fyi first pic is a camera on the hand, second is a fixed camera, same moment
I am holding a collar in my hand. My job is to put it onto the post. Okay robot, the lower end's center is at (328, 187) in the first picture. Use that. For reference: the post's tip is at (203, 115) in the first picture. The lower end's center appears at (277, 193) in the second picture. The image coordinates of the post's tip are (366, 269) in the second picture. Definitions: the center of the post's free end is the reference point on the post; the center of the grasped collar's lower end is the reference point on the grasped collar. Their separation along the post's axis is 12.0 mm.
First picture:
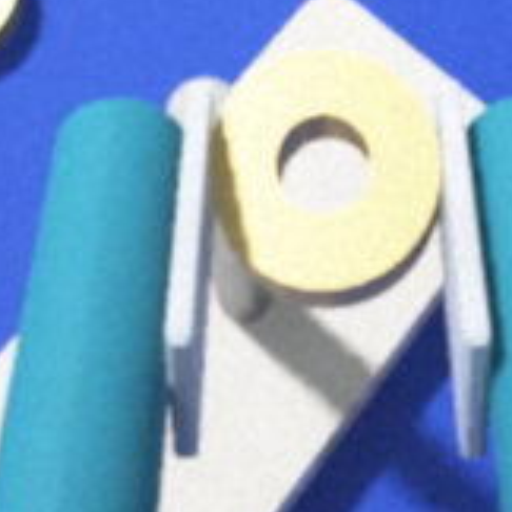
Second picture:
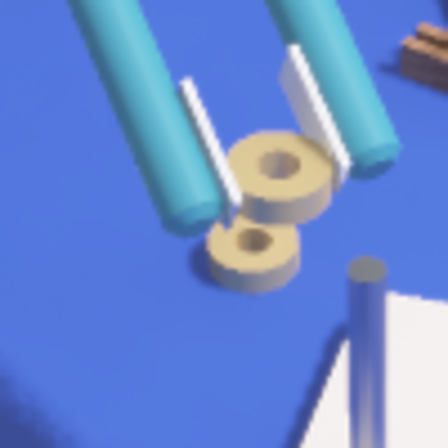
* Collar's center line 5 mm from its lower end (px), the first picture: (323, 165)
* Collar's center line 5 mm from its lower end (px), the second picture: (278, 168)
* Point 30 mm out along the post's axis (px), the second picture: (365, 119)
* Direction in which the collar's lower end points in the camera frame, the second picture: [0.02, 0.76, 0.65]
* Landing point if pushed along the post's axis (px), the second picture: (279, 252)
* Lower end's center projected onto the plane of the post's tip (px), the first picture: (331, 234)

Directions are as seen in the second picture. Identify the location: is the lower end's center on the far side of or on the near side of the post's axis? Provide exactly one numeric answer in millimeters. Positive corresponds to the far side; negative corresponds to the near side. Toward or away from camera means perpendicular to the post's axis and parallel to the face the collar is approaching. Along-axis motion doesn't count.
4

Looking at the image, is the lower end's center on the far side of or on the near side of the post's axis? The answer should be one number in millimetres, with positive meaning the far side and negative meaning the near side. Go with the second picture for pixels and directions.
4

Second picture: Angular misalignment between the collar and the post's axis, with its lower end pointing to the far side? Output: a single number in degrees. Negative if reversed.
-1.2

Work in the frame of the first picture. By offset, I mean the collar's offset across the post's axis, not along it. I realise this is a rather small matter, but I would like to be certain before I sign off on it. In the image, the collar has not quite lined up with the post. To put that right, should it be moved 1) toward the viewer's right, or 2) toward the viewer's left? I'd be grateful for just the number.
2

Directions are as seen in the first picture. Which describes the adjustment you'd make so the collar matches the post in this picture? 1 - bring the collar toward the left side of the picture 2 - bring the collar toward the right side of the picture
1
